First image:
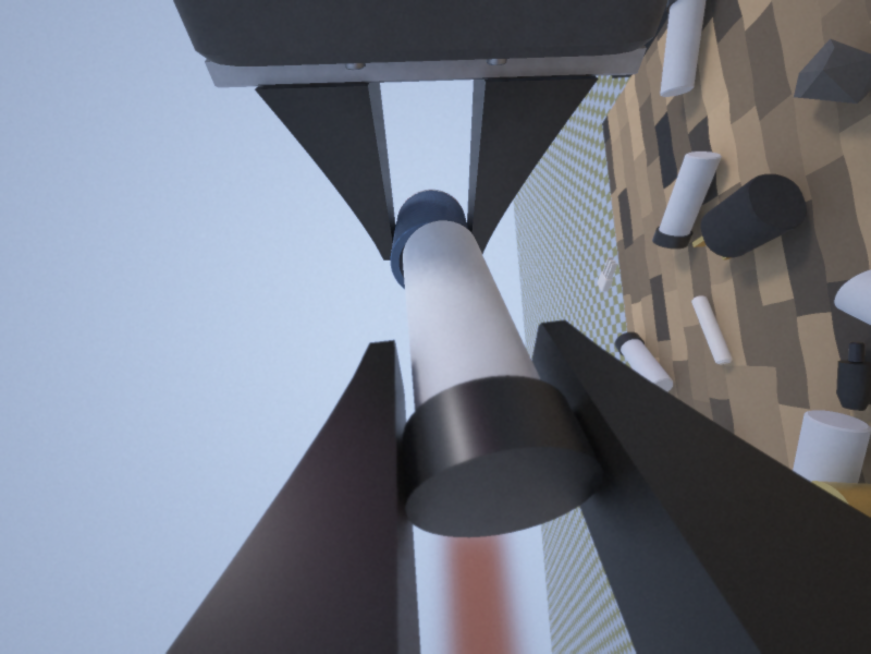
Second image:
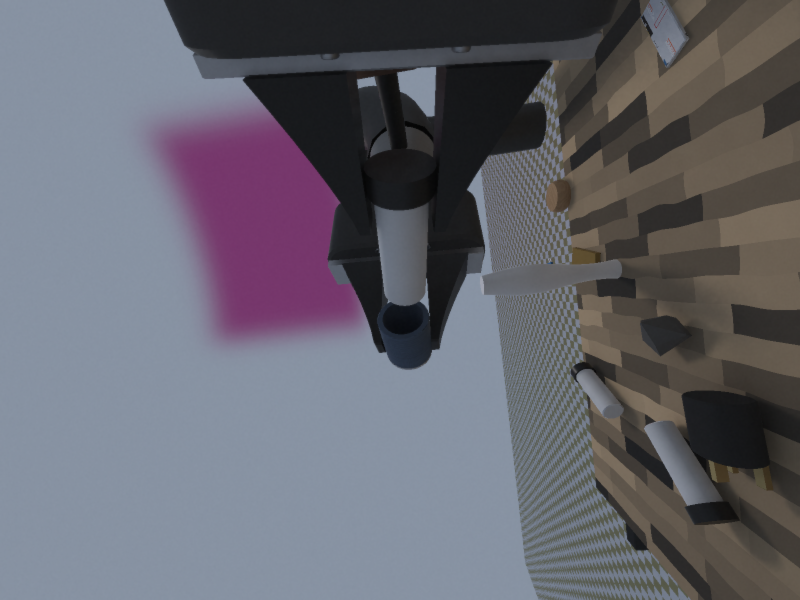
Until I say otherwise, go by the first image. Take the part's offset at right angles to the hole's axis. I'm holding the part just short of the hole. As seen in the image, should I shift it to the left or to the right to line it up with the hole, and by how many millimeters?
To the left, 3 mm

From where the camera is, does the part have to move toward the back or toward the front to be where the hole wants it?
back

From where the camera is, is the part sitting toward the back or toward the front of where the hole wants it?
front

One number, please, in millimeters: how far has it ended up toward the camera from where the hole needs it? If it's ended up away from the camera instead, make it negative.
+9 mm

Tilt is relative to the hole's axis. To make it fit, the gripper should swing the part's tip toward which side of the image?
Right

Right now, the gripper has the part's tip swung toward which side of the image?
Left

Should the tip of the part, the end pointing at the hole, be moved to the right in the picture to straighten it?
Yes
